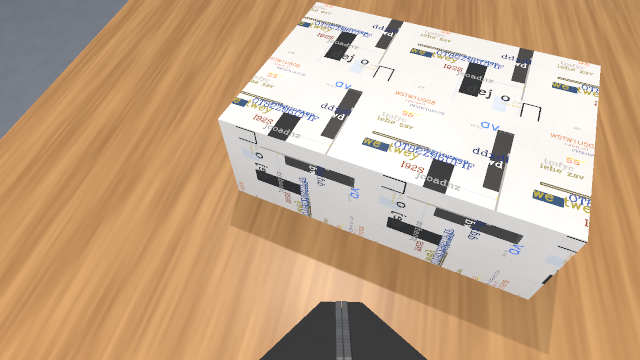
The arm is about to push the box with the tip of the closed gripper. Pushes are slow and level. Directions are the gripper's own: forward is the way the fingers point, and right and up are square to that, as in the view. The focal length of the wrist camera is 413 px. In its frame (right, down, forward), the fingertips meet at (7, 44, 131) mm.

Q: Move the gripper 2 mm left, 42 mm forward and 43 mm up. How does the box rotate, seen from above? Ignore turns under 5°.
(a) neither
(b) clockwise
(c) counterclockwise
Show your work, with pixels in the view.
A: The push goes from (341, 320) to (334, 170).
In the view, it goes mostly up.
The center of mass is at (409, 131). Projected to the push's height, it's at (406, 143).
The push's line passes left of the center of mass.
Pushing up, left of the center of mass, turns it clockwise.
Answer: b

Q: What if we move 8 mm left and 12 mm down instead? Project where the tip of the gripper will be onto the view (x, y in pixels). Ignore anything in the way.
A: (316, 355)

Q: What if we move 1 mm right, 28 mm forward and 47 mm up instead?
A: (344, 164)
